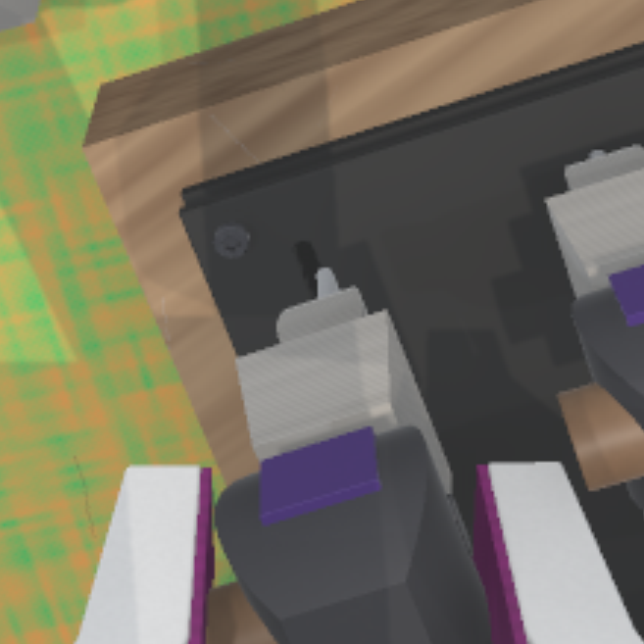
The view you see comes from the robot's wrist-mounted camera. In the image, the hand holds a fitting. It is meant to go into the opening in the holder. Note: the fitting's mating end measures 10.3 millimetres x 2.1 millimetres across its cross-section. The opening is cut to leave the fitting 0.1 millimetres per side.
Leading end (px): (335, 299)
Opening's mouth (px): (313, 275)
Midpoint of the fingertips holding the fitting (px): (343, 515)
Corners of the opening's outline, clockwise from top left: (292, 245), (309, 240), (334, 305), (317, 310)
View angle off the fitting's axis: 30°
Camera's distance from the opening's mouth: 20.0 cm
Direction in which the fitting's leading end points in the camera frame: [-0.01, -0.33, 0.94]
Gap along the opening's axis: 8.0 mm
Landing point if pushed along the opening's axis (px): (332, 268)
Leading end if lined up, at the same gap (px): (315, 306)
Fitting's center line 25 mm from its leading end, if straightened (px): (344, 413)
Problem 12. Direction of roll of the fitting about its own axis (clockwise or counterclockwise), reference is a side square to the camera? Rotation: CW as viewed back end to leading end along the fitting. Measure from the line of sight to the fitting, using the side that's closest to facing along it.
Counterclockwise
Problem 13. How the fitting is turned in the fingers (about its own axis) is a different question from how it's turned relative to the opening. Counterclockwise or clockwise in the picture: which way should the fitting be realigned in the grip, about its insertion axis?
clockwise
